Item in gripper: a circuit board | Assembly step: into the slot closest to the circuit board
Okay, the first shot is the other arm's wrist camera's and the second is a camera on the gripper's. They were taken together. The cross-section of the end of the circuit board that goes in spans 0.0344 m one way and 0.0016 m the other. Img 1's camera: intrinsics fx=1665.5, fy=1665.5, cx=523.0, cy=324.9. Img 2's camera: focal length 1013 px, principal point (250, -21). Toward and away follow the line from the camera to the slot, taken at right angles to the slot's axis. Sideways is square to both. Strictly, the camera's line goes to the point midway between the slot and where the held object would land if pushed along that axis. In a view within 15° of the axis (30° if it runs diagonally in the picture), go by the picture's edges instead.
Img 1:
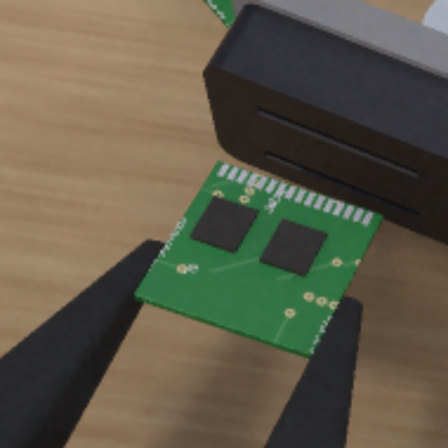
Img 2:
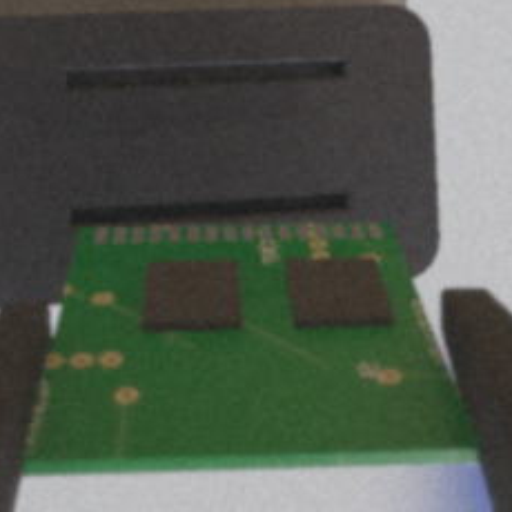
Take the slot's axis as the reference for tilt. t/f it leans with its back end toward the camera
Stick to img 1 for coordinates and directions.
true
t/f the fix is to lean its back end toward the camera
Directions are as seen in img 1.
false
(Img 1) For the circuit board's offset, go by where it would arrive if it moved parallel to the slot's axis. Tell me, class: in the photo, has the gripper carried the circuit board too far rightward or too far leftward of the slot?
It has carried it too far leftward.
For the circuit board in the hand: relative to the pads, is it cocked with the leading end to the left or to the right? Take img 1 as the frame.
Right
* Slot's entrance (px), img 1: (336, 141)
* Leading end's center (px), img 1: (300, 190)
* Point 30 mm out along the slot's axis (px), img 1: (268, 263)
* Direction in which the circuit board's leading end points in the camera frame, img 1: [0.29, -0.71, 0.65]
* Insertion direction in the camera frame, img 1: [0.39, -0.82, 0.41]
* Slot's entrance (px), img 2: (211, 209)
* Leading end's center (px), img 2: (236, 230)
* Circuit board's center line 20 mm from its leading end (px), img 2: (243, 329)
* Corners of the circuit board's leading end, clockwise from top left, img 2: (80, 226), (389, 221), (389, 234), (81, 240)
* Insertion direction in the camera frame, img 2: [-0.13, 0.06, 0.99]
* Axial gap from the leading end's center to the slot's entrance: 13.0 mm
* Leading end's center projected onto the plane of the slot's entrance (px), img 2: (224, 210)
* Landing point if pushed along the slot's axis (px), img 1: (329, 138)
